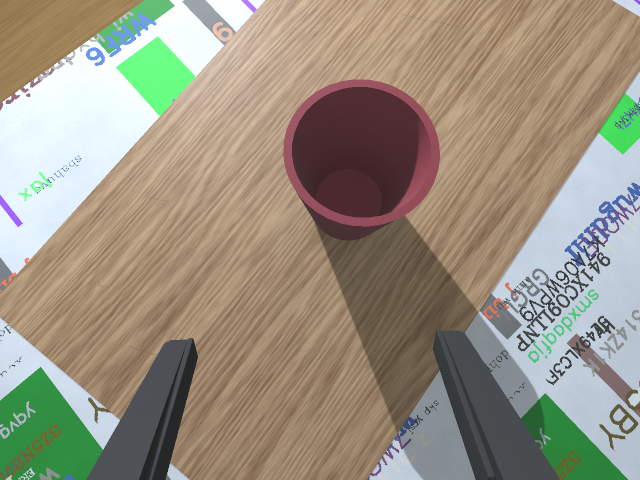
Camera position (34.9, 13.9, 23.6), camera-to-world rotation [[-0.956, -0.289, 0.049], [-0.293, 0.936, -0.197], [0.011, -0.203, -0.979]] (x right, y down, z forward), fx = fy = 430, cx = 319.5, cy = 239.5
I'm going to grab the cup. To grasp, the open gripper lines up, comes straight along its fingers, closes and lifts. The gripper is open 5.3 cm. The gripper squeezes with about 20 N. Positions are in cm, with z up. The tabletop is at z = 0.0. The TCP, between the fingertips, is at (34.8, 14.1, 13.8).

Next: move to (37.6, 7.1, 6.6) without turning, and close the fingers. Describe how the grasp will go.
It's held firmly, and lifts cleanly.

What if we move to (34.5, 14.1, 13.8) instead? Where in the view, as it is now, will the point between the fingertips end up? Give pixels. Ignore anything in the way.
(329, 347)

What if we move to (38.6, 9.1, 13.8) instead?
(229, 100)

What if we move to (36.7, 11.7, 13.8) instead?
(269, 216)

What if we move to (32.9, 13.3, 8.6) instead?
(375, 331)

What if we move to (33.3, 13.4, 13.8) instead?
(389, 329)

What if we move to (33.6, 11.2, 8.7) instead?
(372, 265)

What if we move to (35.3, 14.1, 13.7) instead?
(293, 336)
